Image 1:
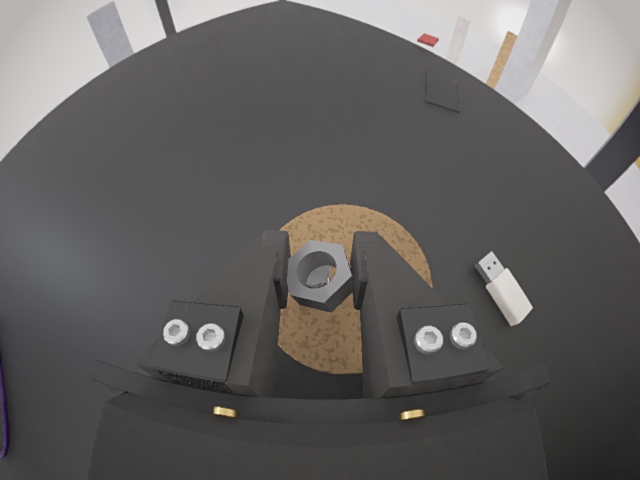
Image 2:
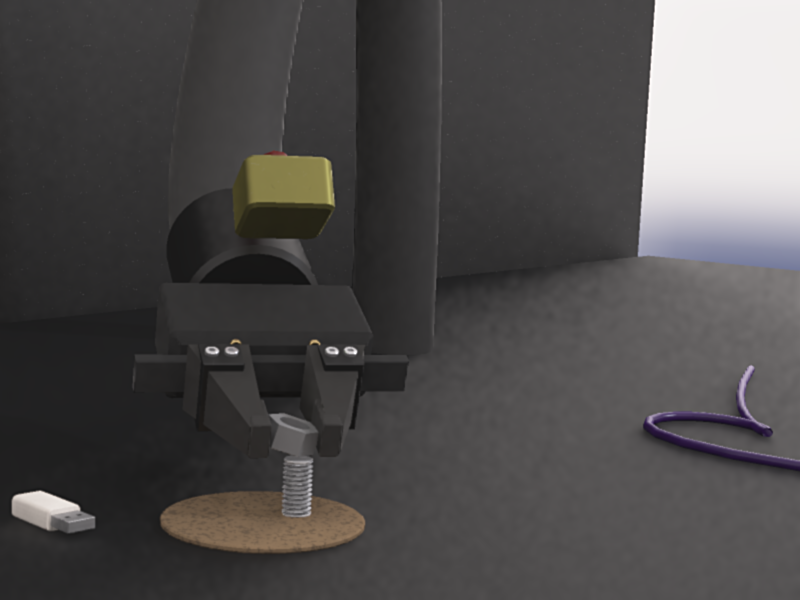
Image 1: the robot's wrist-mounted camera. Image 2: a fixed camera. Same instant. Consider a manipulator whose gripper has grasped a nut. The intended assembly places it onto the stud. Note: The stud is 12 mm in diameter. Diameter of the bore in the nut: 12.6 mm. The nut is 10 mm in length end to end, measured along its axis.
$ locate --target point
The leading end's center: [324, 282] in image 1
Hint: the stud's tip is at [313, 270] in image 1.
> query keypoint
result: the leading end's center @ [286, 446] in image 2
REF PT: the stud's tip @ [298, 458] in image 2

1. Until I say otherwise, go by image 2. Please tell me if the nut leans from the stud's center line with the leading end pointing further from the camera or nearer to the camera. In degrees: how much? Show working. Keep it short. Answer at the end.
If it were straight, the nut would be seen about 77° from end-on
It's seen about 75° from end-on
Its tail end leans 77 - 75 = 2° nearer to the camera, so its leading end points further from the camera
Final answer: Further, 2°
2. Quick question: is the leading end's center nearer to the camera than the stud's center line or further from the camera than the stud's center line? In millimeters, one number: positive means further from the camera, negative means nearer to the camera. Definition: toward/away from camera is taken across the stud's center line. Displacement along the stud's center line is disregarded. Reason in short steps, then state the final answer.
Image 2: leading end at [286, 446], stud at [298, 458]
Image 1: leading end at [324, 282], stud at [313, 270]
Let g be the gap along the axis, d the offset away from image 2's camera, and s the offset to the right in image 2
s ≈ -4.9 mm
In image 2 it looks 4.6 mm out along the axis: 0.97 g + 0.23 d = 4.6
In image 1 it looks -4.3 mm out along the axis: 0.34 g - 0.9 d + 0.27 s = -4.3
Solving: g = 3.6 mm, d = 4.7 mm
Final answer: 4.7
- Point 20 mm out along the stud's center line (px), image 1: [312, 246]
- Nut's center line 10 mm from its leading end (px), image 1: [316, 269]
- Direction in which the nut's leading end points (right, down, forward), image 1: [0.26, 0.54, 0.80]
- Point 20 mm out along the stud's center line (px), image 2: [300, 409]
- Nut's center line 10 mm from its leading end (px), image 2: [294, 423]
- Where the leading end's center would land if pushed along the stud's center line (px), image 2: [286, 455]
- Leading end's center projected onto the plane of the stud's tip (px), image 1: [324, 285]
